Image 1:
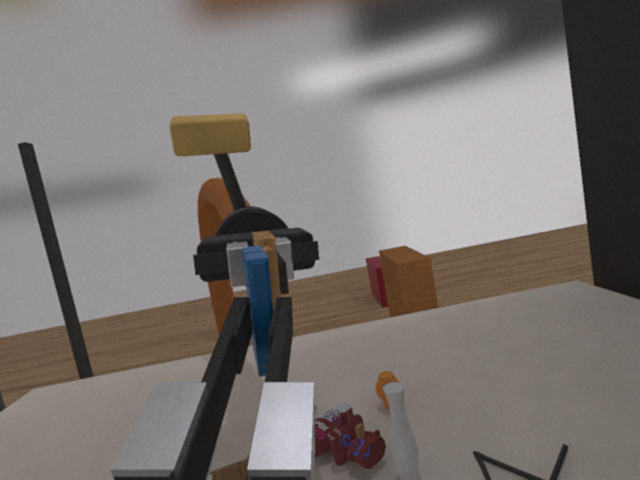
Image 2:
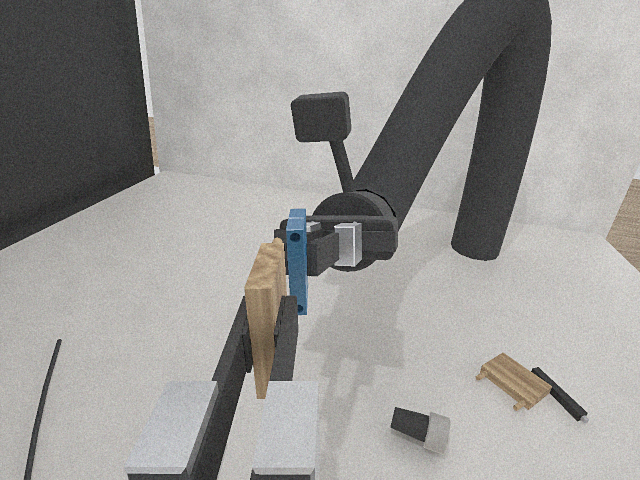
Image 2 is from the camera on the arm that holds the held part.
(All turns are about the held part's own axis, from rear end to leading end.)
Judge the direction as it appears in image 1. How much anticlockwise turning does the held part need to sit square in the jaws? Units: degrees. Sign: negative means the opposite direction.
0
